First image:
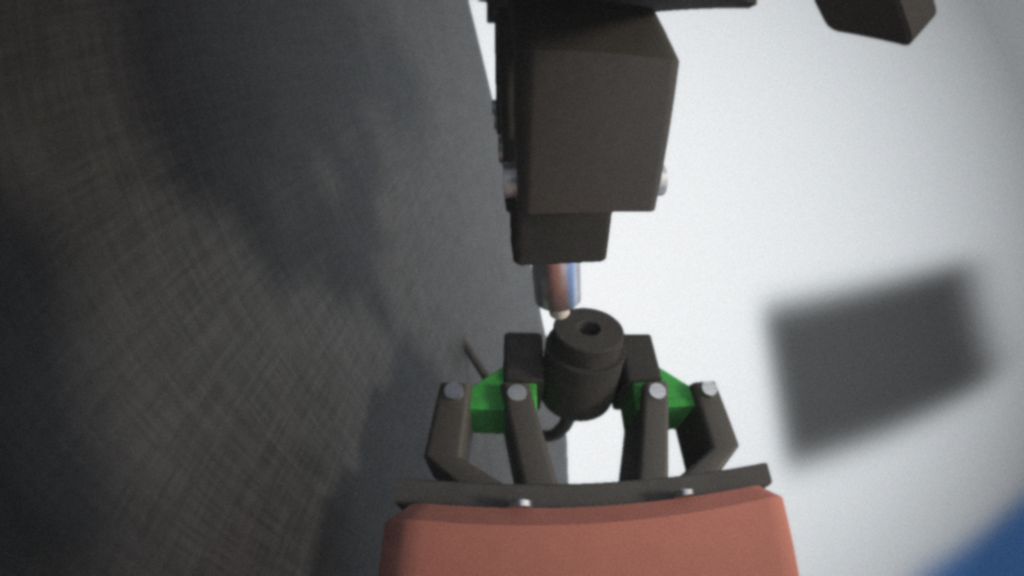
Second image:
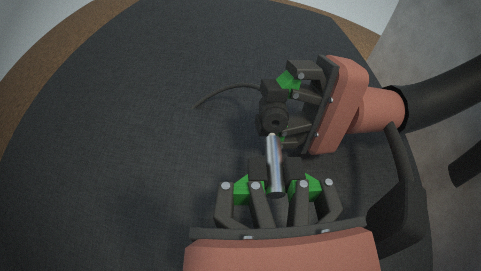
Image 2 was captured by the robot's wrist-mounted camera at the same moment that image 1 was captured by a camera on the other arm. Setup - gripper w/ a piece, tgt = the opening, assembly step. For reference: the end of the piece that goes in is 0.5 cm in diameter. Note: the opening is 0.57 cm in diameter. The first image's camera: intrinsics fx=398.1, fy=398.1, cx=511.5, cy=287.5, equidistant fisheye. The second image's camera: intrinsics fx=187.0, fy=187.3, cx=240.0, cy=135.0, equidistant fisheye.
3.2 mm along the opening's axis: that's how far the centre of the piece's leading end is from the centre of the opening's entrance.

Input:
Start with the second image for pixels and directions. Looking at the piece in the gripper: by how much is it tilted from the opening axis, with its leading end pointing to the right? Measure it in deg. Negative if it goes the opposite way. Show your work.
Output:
Leading end at [271, 135]
30 mm back along its center line: [274, 173]
If it were straight, that would be at [275, 169]
The difference has a component of 1.7 px to the left
At about 1.7 px/mm, that's 1.7 / 1.7 = 1.0 mm
Its rear end leans asin(1.0 / 30) = 2° that way, so its leading end points to the right
Answer: 2
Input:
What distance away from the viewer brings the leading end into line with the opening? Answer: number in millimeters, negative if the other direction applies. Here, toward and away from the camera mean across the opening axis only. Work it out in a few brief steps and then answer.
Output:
The second image: leading end at [271, 135], opening at [275, 123]
The first image: leading end at [559, 313], opening at [589, 327]
Let g be the gap along the axis, d the offset away from the second image's camera, and s the offset to the right in the second image
s ≈ -3.5 mm
In the second image it looks 7.4 mm out along the axis: 0.63 g + 0.78 d + 0.02 s = 7.4
In the first image it looks 2.1 mm out along the axis: 0.79 g - 0.32 d - 0.51 s = 2.1
Solving: g = 3.2 mm, d = 7.0 mm
Answer: -7.0
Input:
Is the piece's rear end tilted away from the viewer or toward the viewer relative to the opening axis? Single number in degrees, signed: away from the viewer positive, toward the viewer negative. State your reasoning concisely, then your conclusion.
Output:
If it were straight, the piece would be seen about 42° from end-on
It's seen about 50° from end-on
Its rear end leans 50 - 42 = 8° away from the viewer, so its leading end points toward the viewer
Answer: 8
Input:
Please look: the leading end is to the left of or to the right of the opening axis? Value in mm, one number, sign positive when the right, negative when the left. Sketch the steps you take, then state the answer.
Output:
Leading end at [271, 135], opening at [275, 123]
Gap along the axis ≈ 3.2 mm
Pushed straight in, it lands at [271, 131]
Its miss has a component of 5.1 px to the left
Scale that way ≈ 1.45 px/mm
Offset = 5.1 / 1.45 = 3.5 mm
Answer: -3.5
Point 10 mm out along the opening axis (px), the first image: [595, 294]
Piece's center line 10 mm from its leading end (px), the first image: [557, 278]
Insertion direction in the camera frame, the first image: [-0.03, 0.84, 0.54]
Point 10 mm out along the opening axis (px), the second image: [277, 133]
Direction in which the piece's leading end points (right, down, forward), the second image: [0.04, -0.77, 0.64]
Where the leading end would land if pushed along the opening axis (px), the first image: [558, 324]
